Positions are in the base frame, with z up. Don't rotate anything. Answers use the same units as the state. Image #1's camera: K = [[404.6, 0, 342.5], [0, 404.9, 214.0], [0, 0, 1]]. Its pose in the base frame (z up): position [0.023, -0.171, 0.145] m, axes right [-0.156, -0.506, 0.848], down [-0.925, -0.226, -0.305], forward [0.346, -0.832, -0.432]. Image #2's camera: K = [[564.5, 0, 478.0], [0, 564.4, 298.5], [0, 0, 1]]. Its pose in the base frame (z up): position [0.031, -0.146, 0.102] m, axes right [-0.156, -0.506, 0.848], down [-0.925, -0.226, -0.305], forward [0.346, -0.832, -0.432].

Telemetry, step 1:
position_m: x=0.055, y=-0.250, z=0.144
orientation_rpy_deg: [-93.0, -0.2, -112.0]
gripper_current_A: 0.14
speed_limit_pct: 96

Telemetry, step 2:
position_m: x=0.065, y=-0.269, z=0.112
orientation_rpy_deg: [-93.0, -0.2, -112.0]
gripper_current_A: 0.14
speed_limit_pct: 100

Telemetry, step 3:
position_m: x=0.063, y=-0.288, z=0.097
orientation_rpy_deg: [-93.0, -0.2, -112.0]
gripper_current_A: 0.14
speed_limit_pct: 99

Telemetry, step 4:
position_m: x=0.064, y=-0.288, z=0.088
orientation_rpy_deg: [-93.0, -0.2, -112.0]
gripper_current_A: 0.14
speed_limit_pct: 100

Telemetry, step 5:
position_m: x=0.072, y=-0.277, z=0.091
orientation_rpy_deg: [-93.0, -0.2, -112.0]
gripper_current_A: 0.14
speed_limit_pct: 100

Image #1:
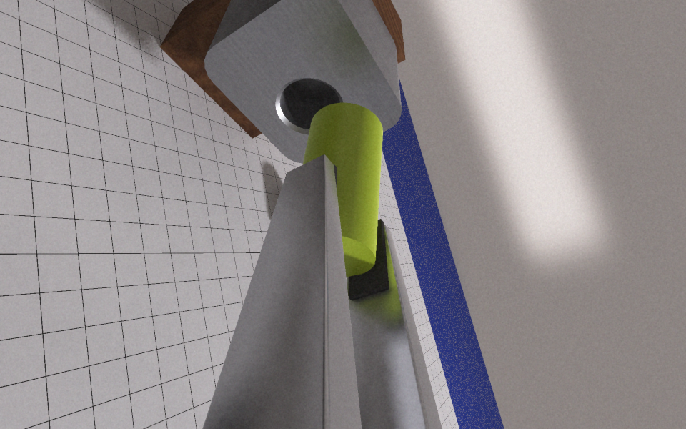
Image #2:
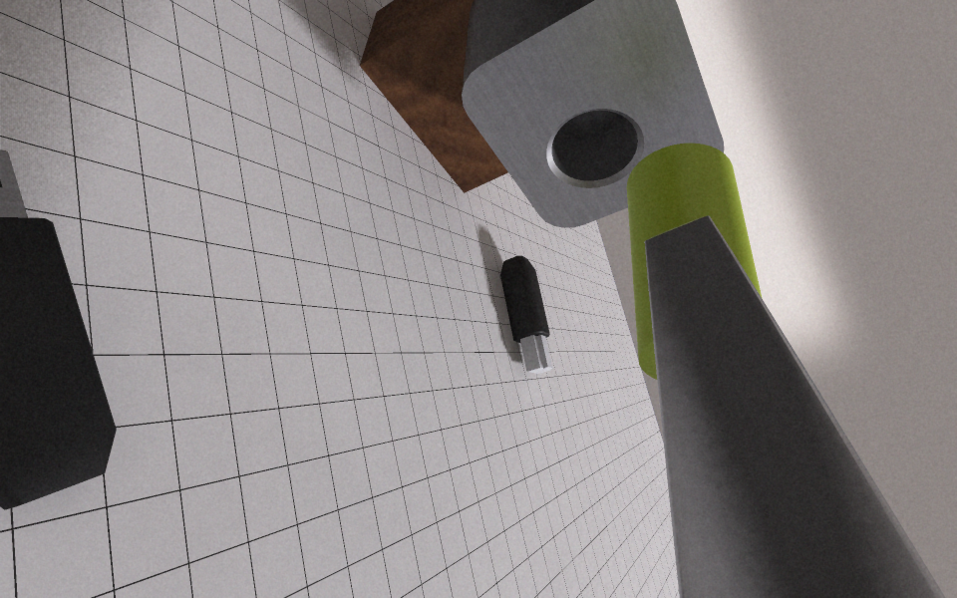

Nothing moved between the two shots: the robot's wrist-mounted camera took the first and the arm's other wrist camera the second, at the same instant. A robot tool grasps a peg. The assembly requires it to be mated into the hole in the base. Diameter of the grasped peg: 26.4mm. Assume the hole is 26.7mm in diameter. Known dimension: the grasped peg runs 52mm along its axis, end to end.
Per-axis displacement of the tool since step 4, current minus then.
x=0.008, y=0.011, z=0.003

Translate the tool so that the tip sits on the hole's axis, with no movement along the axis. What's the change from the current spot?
x=-0.001, y=-0.002, z=-0.021

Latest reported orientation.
[-93.0, -0.2, -112.0]
